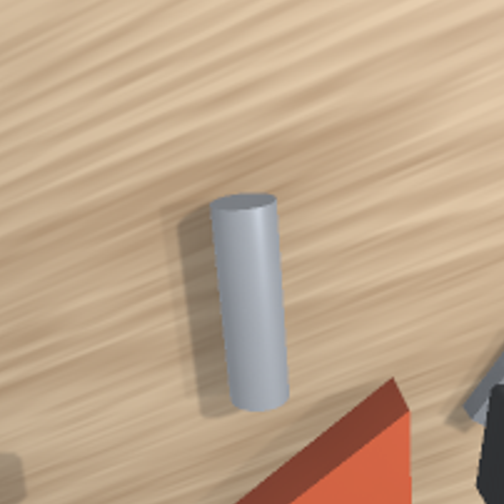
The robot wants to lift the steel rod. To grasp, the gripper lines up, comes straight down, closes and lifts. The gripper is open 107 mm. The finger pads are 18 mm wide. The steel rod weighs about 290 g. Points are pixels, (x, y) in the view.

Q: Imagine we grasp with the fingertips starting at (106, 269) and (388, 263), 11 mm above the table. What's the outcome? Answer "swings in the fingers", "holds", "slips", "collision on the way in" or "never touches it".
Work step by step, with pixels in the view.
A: Way in: clear.
The fingers overlap it by 13 mm from their tips.
Width at the pads: 25 mm
Once gripped, the pads press on it head-on.
Weight: about 290 g
Center of mass: (252, 304), 15 mm horizontally from the middle of where it's gripped
The pads can hold that.
Answer: holds
